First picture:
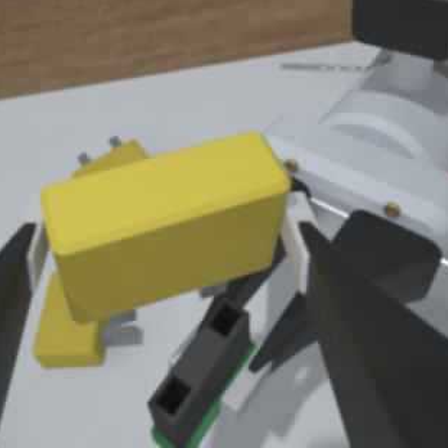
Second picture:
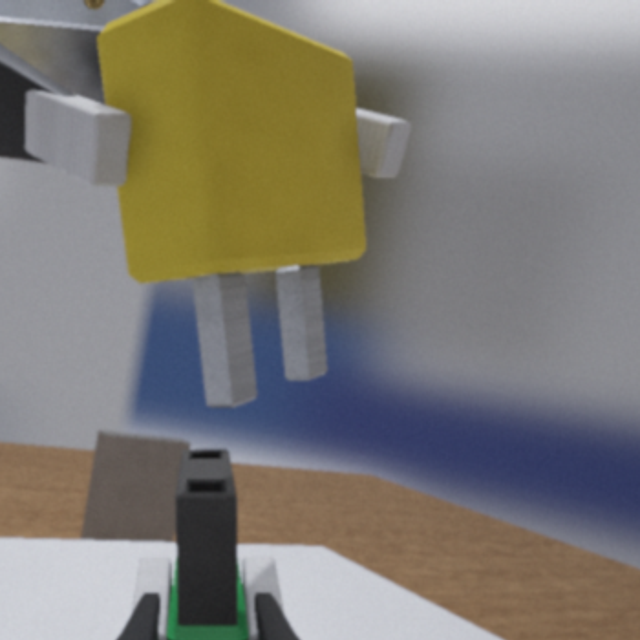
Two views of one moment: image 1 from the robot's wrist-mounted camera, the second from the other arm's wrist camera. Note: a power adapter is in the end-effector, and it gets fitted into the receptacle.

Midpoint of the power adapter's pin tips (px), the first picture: [166, 303]
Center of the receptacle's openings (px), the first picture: [200, 356]
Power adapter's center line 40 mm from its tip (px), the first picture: [164, 206]
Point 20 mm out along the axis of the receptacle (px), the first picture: [194, 316]
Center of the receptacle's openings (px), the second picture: [205, 468]
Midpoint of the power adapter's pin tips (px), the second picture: [272, 389]
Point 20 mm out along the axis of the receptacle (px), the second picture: [204, 335]
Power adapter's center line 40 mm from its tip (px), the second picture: [244, 97]
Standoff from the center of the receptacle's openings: 12.1 mm
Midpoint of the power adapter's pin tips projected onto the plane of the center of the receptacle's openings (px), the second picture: [272, 470]
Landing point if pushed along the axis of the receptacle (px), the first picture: [171, 326]
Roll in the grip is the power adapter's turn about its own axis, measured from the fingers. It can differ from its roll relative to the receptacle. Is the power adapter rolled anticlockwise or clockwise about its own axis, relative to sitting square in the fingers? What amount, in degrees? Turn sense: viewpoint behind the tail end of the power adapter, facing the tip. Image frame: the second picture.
Anticlockwise, 18°
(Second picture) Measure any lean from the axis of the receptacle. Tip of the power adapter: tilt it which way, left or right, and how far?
6° to the left
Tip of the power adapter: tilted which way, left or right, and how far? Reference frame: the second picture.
6° to the right
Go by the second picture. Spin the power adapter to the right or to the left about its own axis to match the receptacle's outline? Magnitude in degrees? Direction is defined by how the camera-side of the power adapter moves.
Right, 34°
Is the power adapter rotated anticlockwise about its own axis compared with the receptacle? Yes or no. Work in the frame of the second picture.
No
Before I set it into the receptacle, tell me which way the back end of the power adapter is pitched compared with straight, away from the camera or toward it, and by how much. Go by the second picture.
Toward the camera by 2°
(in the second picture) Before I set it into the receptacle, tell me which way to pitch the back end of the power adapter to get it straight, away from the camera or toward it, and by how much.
Away from the camera by 2°
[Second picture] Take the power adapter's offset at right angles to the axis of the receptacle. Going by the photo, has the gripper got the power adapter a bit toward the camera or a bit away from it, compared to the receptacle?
A bit toward the camera, 1.4 mm.
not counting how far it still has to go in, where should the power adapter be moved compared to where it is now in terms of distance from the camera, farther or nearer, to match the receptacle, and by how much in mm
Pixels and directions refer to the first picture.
nearer, 8.4 mm
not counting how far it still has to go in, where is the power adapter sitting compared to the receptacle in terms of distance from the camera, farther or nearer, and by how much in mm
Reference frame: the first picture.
farther, 8.4 mm
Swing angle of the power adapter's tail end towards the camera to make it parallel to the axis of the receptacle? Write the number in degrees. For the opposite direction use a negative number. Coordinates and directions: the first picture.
-3
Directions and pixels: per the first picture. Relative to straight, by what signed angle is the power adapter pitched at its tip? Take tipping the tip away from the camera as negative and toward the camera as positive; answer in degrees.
-3°
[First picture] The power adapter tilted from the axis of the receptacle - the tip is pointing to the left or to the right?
Left
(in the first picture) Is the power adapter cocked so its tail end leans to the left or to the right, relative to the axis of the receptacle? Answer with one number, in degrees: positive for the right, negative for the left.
5
